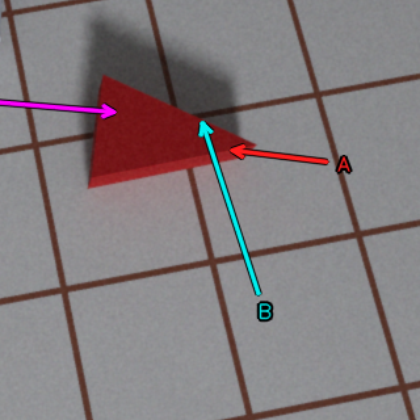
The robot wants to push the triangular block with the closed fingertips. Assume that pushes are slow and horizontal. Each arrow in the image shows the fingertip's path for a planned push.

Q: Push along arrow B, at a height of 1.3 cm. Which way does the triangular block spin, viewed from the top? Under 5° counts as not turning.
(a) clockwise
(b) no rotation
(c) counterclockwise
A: c
